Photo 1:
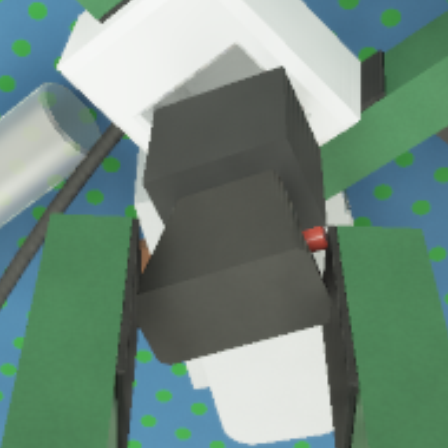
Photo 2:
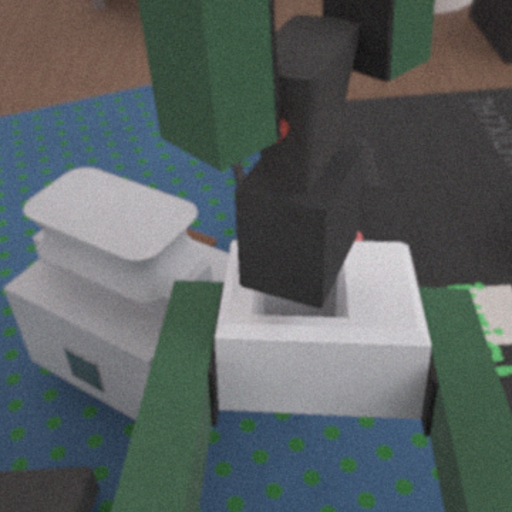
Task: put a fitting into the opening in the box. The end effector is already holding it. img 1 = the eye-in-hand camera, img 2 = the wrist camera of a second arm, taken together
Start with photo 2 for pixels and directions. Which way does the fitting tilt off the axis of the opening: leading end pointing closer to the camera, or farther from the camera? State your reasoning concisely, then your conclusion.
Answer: If it were straight, the fitting would be seen about 55° from end-on
It's seen about 50° from end-on
Its rear end leans 55 - 50 = 5° closer to the camera, so its leading end points farther from the camera
Answer: Farther
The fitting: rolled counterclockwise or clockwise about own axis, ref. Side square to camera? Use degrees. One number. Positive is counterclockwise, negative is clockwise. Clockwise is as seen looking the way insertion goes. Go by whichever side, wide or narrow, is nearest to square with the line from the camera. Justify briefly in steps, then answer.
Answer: Across its leading end, its midline runs from (263, 254) to (338, 273)
Square to the camera, that would run from (261, 262) to (340, 264)
So it's rolled about 19° clockwise
Answer: -19
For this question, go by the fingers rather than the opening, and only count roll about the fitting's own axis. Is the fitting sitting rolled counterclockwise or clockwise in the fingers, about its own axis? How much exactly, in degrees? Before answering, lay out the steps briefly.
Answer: Across its leading end, its midline runs from (263, 254) to (338, 273)
Square in the fingers, that would run from (273, 245) to (330, 282)
So it's rolled about 24° counterclockwise
Answer: Counterclockwise, 24 degrees
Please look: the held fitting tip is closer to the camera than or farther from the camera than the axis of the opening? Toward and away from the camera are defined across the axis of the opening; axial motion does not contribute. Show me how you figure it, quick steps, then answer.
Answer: Photo 2: leading end at (300, 263), opening at (300, 278)
Photo 1: leading end at (237, 126), opening at (220, 116)
Let g be the gap along the axis, d the offset away from photo 2's camera, and s the offset to the right in photo 2
s ≈ 0.0 mm
In photo 2 it looks 3.3 mm out along the axis: 0.81 g + 0.59 d = 3.3
In photo 1 it looks 3.3 mm across the axis (right is positive): -0.63 d - 0.78 s = 3.3
Solving: g = 7.9 mm, d = -5.2 mm
Answer: Closer
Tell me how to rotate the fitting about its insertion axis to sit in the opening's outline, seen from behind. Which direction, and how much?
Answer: Counterclockwise, 20 degrees
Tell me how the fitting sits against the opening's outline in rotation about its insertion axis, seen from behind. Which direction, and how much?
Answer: Clockwise, 20 degrees
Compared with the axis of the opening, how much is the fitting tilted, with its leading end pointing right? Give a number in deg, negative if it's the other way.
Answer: 0
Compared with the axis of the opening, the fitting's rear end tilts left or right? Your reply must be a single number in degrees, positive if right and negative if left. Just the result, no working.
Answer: 0
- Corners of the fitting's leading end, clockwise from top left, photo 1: (158, 107), (281, 66), (316, 144), (196, 182)
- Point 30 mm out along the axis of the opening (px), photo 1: (201, 217)
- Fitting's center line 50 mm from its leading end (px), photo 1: (231, 307)
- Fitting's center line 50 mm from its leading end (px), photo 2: (304, 46)
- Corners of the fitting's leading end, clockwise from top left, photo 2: (283, 224), (354, 241), (320, 309), (242, 287)
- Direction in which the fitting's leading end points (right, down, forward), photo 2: [0.05, 0.82, 0.57]
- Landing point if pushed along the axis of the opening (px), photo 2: (299, 292)
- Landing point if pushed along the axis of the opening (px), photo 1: (241, 102)
